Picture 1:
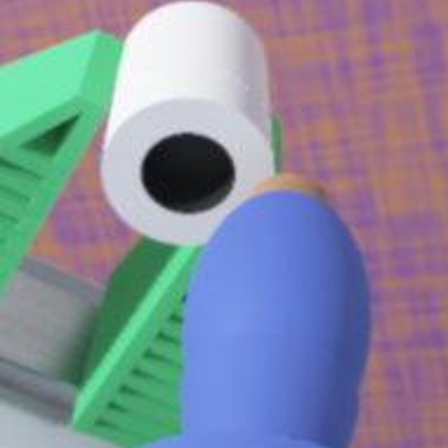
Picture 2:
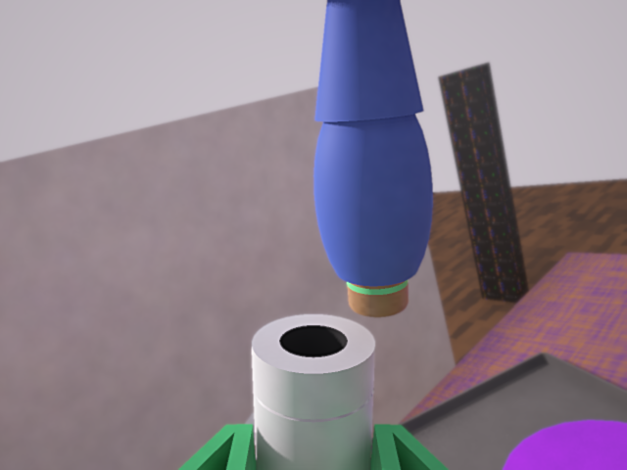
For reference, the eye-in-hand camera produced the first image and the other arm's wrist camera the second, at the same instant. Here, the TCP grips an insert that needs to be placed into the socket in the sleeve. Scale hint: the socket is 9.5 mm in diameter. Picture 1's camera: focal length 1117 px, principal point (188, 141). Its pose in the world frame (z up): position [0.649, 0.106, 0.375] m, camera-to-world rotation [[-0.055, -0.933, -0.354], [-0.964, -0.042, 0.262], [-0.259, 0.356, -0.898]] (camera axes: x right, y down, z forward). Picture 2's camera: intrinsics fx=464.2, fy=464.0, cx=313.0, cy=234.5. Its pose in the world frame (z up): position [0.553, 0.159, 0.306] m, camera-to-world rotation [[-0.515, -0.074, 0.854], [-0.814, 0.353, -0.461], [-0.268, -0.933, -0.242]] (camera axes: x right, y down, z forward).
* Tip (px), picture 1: (289, 209)
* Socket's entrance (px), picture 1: (187, 174)
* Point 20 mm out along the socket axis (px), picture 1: (181, 299)
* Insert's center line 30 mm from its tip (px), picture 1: (265, 435)
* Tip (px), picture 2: (378, 303)
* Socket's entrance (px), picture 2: (313, 340)
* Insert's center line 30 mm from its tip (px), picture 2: (367, 85)
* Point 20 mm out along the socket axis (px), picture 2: (313, 197)
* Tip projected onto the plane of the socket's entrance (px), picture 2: (377, 329)
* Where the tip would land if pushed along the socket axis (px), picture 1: (287, 187)
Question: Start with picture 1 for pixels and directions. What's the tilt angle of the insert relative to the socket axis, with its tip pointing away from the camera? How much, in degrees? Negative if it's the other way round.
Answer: 0
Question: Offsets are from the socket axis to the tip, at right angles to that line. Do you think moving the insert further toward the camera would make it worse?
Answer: No
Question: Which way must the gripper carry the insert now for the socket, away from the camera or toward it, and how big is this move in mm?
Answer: Toward the camera, 1.8 mm.
